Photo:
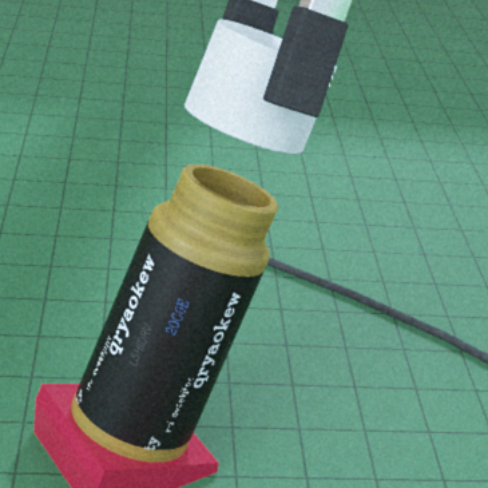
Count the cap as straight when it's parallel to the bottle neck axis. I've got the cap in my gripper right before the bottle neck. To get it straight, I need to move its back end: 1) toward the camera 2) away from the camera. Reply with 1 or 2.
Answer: 1
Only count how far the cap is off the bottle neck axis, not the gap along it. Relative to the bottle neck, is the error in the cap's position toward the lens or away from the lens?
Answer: Toward the lens
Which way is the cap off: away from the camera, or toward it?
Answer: toward
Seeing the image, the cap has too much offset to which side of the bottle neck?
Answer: The left
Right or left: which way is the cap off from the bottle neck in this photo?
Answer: It's off to the left.
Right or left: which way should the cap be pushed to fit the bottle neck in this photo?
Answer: It should be pushed to the right.
